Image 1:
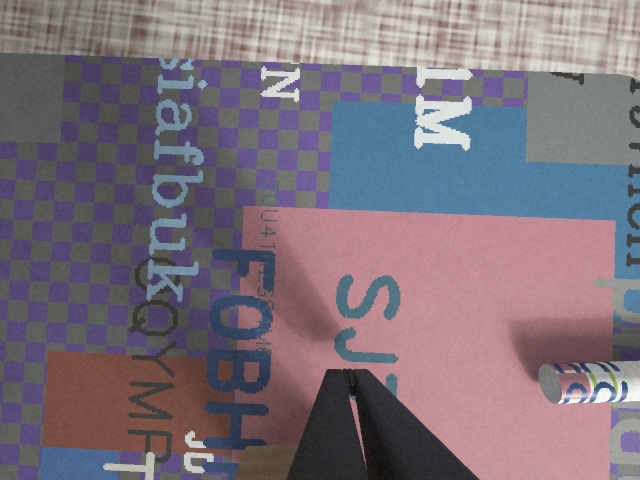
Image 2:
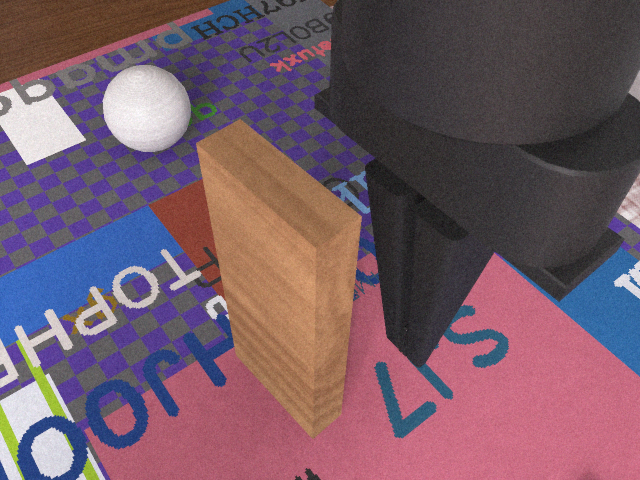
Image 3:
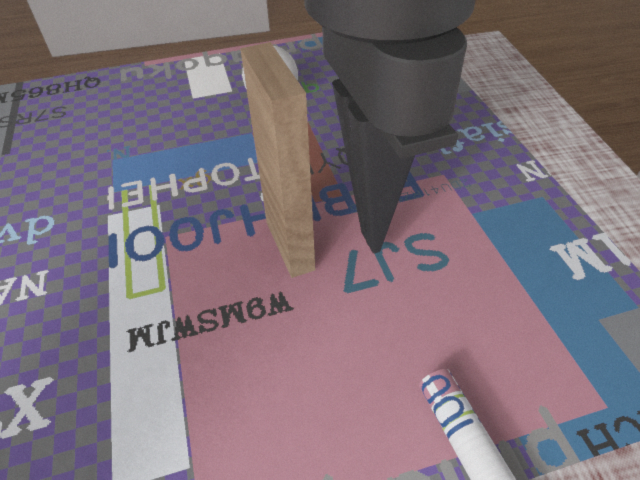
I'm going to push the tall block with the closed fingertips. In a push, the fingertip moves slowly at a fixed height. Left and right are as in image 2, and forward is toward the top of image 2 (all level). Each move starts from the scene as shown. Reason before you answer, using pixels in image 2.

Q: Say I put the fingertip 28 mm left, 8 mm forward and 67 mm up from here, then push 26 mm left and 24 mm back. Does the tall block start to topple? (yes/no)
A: Center of mass: (282, 304)
Path: (343, 225) to (256, 286)
The push is 76 mm up, and the edge of the base is 7 mm past the center of mass.
Tipping takes table friction over about 0.1, and most tables have more.
Answer: yes

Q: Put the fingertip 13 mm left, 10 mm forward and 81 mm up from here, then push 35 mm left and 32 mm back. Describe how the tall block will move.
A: Center of mass: (282, 304)
Path: (393, 191) to (275, 274)
The push is 90 mm up, and the edge of the base is 8 mm past the center of mass.
Tipping takes table friction over about 0.1, and most tables have more.
Answer: It starts to tip over.
